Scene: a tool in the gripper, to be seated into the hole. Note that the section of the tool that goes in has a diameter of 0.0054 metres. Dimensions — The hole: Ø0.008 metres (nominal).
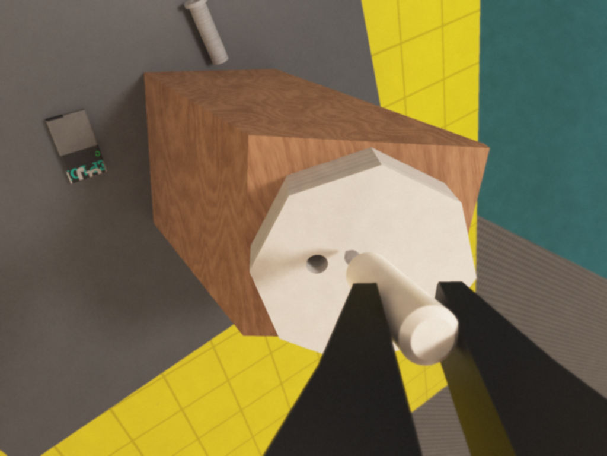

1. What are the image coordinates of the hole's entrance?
[317, 264]
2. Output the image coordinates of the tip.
[346, 251]
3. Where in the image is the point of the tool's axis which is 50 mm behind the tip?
[392, 298]
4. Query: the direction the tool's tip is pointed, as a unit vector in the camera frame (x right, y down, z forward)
[-0.16, -0.20, 0.97]
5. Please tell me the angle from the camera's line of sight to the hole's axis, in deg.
31°
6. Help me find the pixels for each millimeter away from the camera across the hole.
2.4
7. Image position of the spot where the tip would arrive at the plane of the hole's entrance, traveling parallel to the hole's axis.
[345, 248]
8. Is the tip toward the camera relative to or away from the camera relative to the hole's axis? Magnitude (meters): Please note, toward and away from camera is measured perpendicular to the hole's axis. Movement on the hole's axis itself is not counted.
toward, 0.0038 m
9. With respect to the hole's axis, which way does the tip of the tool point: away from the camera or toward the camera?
away
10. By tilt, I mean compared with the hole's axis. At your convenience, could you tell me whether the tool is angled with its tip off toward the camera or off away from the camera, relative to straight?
Away
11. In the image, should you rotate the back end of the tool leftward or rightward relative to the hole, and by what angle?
Leftward, 8°
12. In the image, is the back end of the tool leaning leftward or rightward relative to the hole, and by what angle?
Rightward, 8°
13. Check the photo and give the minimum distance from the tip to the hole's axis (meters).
0.0118 m
